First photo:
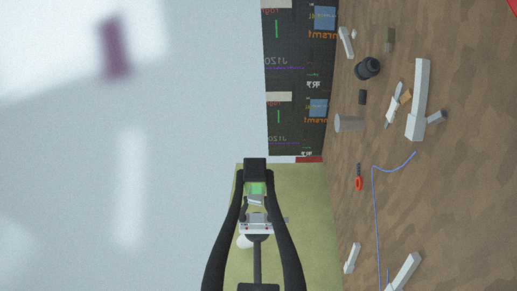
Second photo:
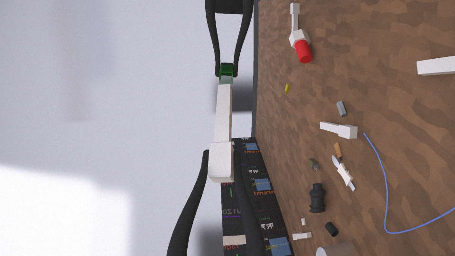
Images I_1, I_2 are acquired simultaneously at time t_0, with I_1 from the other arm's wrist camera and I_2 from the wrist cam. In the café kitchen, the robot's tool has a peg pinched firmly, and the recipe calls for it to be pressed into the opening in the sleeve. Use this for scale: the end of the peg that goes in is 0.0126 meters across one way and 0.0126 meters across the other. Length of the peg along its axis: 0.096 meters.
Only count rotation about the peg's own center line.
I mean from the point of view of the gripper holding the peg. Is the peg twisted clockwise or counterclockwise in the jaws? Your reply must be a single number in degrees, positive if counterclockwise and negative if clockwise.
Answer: 12
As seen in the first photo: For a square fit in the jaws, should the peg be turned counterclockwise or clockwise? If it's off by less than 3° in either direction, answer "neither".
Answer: counterclockwise
